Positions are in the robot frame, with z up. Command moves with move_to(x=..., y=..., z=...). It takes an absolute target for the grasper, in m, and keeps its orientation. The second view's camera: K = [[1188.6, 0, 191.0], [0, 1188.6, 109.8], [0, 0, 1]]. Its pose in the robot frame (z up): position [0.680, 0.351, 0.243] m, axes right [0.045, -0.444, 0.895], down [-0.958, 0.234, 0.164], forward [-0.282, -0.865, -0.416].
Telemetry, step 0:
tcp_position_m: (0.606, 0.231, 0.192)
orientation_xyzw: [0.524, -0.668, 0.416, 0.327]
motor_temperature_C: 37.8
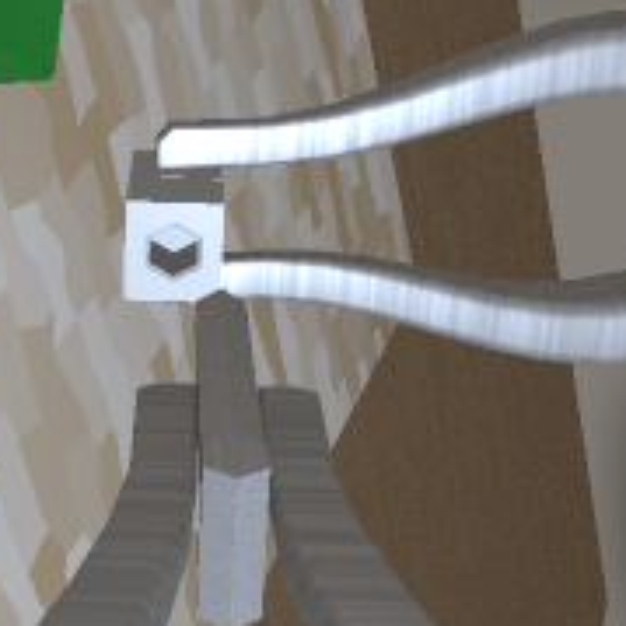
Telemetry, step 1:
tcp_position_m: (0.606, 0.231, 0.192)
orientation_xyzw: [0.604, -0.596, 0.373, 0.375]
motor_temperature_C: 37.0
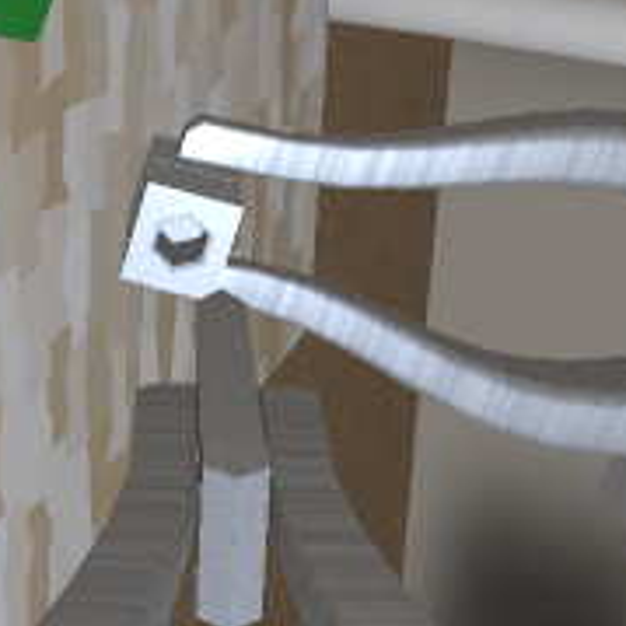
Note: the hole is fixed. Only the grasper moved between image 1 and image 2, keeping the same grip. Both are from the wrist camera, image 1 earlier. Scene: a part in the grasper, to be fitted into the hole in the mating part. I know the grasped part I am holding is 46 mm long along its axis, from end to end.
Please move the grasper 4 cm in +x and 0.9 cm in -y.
move_to(x=0.646, y=0.222, z=0.192)
